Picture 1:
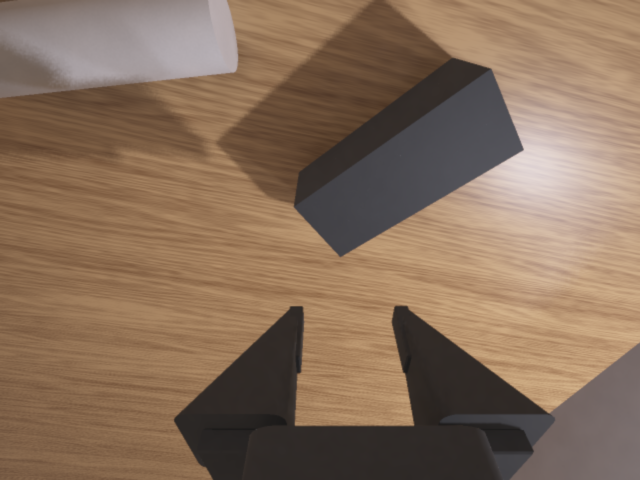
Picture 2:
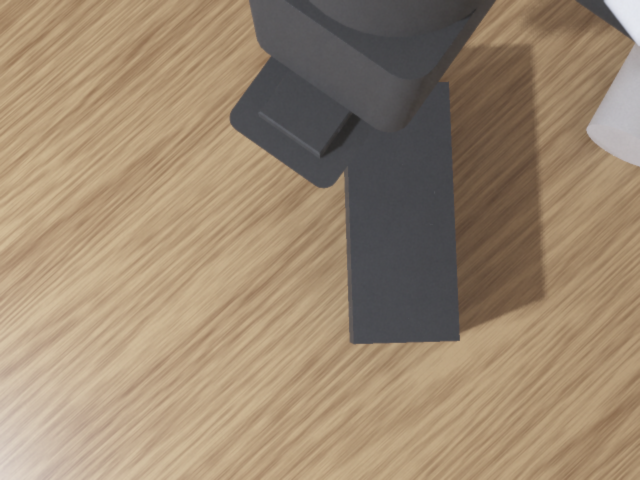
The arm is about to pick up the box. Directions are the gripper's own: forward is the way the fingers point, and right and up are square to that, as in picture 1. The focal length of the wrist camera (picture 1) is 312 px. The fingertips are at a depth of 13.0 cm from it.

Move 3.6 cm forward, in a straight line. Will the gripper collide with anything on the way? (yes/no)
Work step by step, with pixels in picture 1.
Path of the gripper's tip: (348, 313) to (343, 259)
Height above the table: 9.2 cm to 5.5 cm
Nothing is in the way.
Answer: no
